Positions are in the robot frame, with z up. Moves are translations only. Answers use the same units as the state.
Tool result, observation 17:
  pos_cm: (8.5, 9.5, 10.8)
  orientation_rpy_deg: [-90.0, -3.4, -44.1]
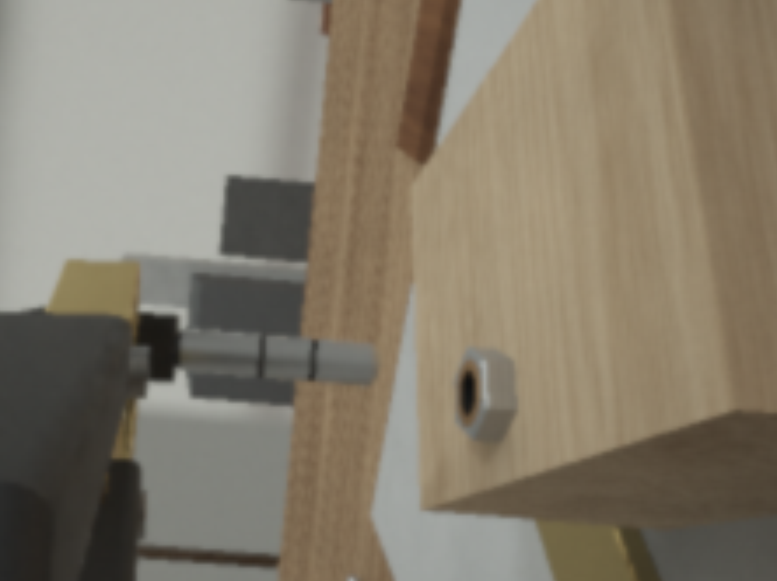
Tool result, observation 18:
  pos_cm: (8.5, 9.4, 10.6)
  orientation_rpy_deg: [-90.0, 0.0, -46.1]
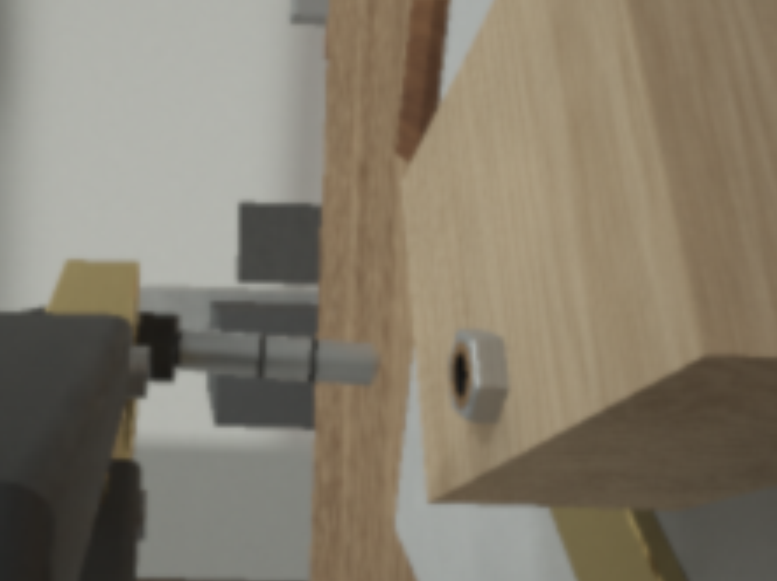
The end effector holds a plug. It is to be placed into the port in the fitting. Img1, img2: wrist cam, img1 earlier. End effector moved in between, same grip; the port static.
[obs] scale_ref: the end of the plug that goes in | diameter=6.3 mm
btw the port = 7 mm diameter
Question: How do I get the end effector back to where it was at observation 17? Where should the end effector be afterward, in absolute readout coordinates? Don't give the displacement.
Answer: (8.5, 9.5, 10.8)

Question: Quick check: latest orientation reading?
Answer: [-90.0, 0.0, -46.1]

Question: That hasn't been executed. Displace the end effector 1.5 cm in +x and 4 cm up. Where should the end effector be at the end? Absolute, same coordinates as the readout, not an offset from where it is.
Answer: (10.0, 9.4, 14.6)
